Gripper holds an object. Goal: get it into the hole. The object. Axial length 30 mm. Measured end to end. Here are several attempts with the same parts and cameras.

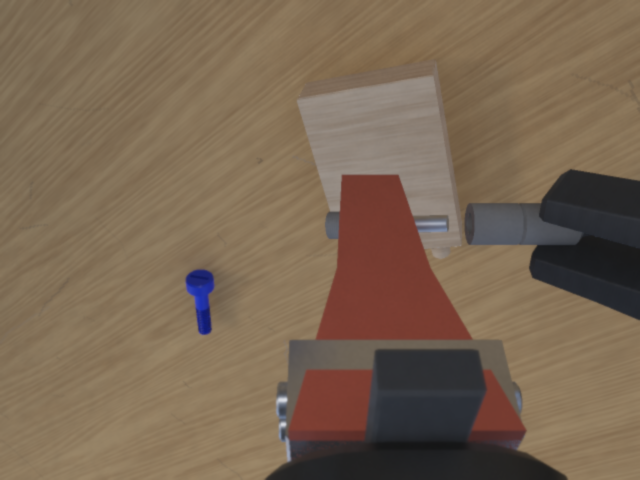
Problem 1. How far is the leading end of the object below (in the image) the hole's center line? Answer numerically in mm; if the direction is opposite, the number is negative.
-0.1

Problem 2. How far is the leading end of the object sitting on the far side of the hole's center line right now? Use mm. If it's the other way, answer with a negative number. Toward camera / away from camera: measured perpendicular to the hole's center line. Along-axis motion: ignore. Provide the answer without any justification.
9.5

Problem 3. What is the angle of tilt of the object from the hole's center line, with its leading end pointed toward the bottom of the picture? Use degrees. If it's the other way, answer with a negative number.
-1
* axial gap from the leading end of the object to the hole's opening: 2.8 mm

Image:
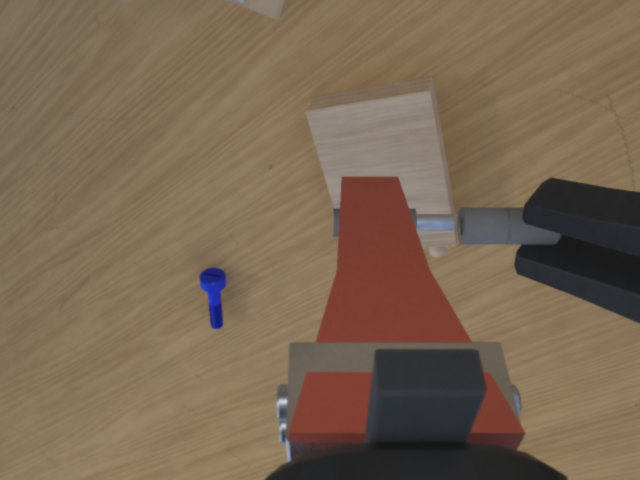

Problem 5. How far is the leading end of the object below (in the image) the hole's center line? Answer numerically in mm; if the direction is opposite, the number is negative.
-0.9

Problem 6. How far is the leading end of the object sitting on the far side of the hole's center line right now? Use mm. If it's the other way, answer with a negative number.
-1.4

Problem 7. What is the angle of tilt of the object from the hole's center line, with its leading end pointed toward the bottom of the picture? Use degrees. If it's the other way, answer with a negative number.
0
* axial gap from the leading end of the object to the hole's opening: 2.4 mm

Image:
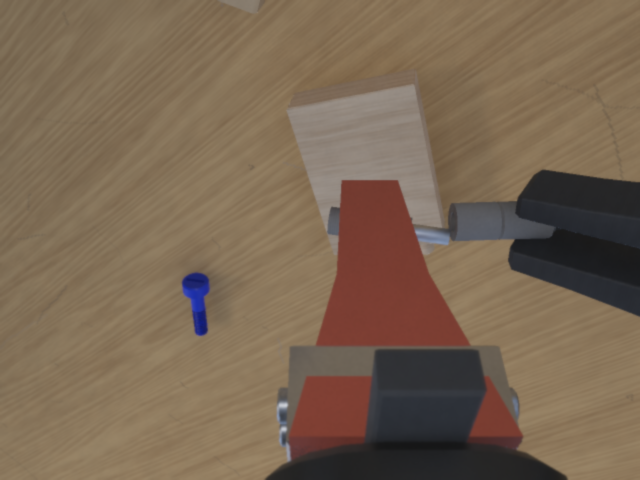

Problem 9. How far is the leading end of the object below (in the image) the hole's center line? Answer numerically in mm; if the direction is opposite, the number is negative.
3.7

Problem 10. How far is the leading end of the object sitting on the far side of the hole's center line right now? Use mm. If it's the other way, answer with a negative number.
1.9

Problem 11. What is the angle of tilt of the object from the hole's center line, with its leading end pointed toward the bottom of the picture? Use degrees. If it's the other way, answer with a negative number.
10
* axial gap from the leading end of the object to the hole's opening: 0.6 mm

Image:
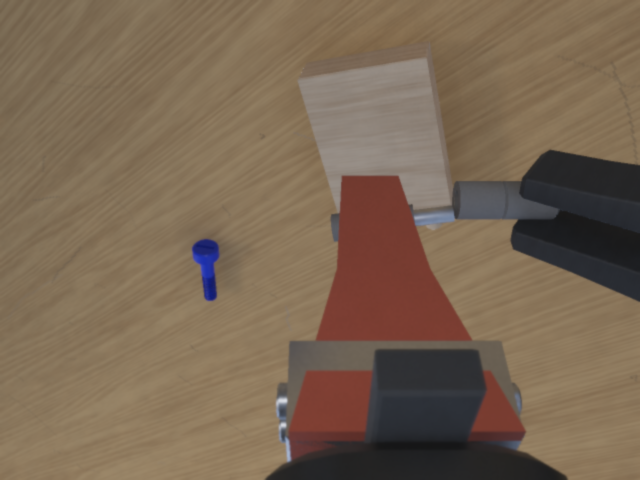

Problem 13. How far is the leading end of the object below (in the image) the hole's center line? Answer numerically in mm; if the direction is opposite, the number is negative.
3.2

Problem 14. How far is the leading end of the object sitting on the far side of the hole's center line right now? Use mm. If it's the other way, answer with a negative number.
0.7

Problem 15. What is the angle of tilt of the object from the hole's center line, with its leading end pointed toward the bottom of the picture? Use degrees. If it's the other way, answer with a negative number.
-7
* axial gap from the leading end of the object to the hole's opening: 0.5 mm

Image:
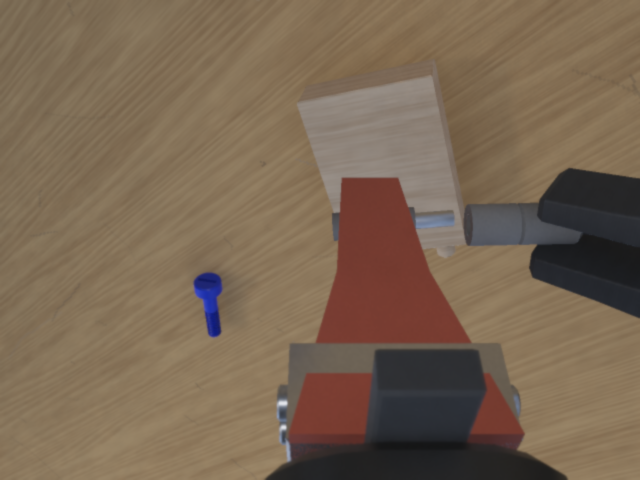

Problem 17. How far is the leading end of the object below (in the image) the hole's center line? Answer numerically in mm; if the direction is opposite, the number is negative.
-1.7

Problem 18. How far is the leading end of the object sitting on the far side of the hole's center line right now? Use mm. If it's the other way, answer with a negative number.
15.0

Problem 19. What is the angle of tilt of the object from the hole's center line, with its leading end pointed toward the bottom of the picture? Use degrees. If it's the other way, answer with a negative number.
-3
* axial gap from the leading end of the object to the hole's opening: 0.3 mm
